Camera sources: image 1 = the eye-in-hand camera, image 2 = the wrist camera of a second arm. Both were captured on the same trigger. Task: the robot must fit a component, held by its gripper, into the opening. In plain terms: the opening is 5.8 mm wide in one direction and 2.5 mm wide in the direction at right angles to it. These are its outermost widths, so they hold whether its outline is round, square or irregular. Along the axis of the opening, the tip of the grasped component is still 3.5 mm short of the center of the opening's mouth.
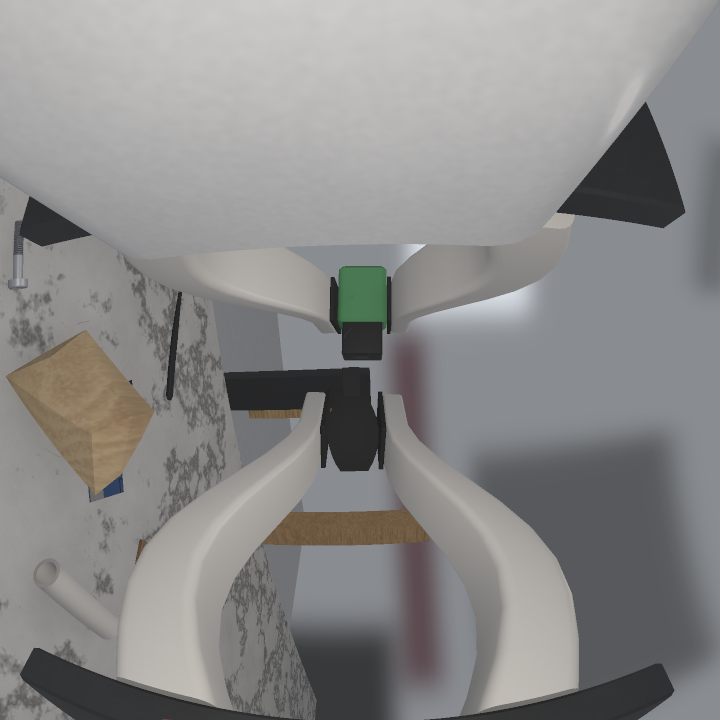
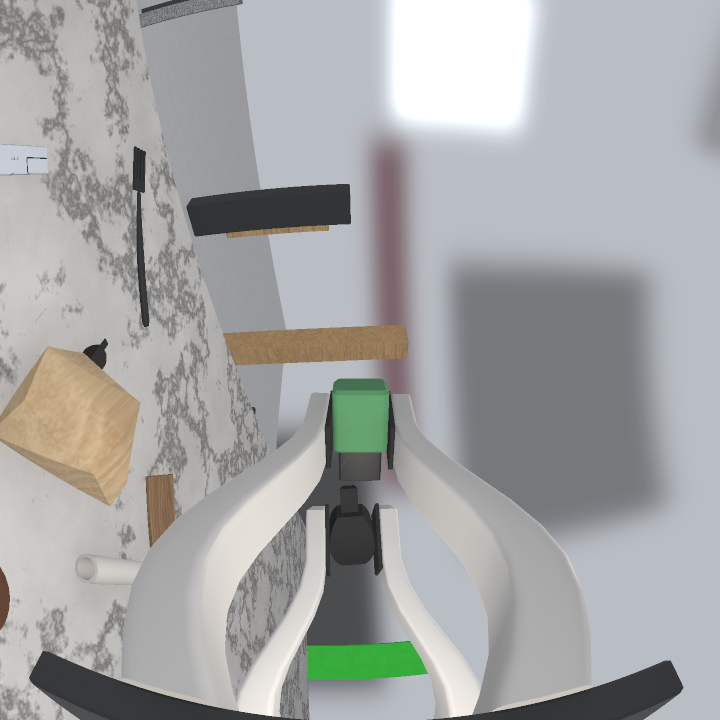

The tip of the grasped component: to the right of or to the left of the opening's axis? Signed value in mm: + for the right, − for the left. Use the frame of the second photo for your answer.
-3.3

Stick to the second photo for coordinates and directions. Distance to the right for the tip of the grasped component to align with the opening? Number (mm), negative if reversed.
+3.3

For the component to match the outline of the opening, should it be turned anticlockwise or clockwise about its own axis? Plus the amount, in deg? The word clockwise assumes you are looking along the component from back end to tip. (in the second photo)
3° anticlockwise

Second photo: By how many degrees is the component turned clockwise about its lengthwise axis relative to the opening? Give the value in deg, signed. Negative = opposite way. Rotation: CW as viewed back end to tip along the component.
+3

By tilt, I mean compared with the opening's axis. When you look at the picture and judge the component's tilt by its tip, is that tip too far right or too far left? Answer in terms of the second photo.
The tip is too far left.

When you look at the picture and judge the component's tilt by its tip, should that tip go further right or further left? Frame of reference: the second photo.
The tip should go further right.

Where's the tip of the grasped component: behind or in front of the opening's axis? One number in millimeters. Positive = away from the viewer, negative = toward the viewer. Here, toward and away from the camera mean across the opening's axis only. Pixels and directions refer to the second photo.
-2.0

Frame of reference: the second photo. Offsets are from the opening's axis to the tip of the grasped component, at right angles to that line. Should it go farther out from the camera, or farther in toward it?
Farther out from the camera, 2.0 mm.
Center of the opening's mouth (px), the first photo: [362, 357]
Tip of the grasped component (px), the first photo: [350, 367]
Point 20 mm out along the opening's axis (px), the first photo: [361, 424]
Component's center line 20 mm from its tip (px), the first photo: [353, 435]
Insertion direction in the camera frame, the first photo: [0.01, -0.97, 0.22]
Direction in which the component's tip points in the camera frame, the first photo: [-0.04, -0.97, 0.22]
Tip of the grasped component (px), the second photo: [348, 487]
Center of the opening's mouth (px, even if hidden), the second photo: [359, 473]
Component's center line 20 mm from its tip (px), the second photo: [351, 536]
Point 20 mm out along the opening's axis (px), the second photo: [358, 525]
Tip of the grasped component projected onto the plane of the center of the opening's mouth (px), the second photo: [348, 477]
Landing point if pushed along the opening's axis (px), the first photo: [351, 356]

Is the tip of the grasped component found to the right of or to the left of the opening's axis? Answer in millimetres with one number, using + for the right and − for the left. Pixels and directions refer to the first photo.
-3.4

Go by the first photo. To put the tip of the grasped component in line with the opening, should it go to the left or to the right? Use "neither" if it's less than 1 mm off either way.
Right

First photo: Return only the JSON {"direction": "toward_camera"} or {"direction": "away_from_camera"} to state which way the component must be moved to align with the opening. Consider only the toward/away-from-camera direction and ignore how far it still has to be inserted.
{"direction": "away_from_camera"}

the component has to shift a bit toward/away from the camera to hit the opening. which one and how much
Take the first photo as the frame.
away, 1.8 mm
